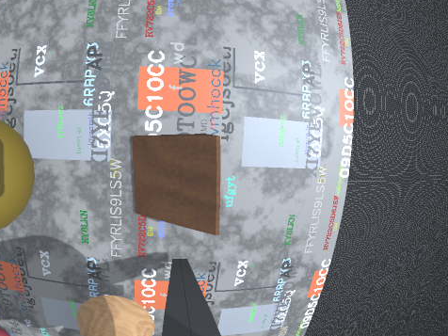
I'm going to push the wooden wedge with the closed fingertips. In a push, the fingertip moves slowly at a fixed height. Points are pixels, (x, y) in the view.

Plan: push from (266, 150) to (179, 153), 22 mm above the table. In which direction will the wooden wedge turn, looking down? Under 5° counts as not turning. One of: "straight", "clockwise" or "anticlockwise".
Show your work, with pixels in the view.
In the view, it goes mostly left.
The center of mass is at (182, 177).
The push's line passes above the center of mass.
Pushing left, above the center of mass, turns it counterclockwise.
Answer: anticlockwise
